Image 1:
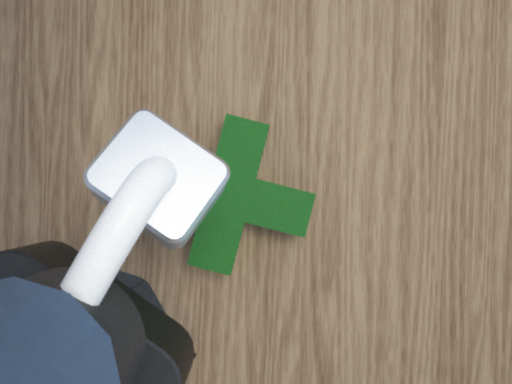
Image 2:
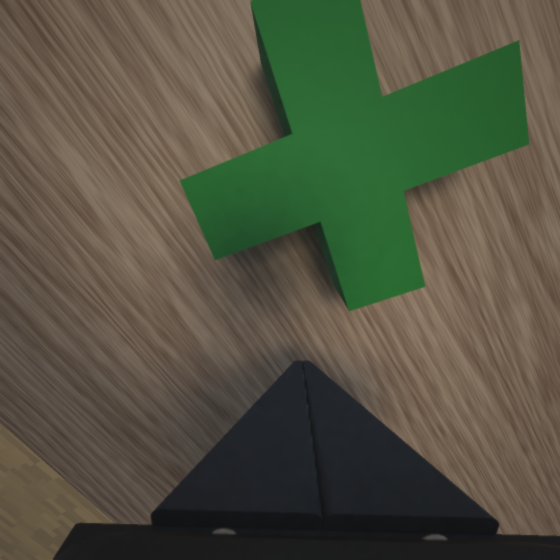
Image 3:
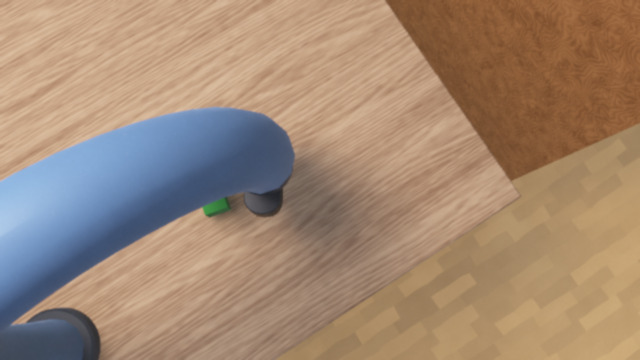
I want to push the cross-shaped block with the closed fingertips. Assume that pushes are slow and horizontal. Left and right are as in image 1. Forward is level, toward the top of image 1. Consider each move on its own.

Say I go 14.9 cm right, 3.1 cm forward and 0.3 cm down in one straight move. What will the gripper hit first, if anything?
The cross-shaped block

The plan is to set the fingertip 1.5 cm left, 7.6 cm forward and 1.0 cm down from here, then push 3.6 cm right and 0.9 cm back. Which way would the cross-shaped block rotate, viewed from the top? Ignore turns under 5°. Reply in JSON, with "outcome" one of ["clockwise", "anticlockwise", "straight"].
{"outcome": "straight"}

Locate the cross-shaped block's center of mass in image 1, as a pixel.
(229, 194)

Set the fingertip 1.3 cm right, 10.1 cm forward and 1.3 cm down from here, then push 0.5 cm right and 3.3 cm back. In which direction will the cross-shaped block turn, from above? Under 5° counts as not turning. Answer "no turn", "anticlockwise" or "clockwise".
anticlockwise

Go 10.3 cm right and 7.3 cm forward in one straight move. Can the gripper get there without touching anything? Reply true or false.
false

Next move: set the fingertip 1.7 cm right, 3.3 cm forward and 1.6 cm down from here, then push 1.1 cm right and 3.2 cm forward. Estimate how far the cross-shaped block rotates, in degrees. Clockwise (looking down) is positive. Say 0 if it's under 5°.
23

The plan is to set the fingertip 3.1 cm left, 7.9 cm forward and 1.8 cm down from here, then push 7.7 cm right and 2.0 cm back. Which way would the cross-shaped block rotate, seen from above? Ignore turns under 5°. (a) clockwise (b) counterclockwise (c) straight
c

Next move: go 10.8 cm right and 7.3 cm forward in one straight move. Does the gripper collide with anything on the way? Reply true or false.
true

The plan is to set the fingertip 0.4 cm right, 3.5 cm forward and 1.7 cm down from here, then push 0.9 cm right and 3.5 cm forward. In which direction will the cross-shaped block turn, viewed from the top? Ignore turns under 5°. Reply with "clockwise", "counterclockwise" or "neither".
clockwise
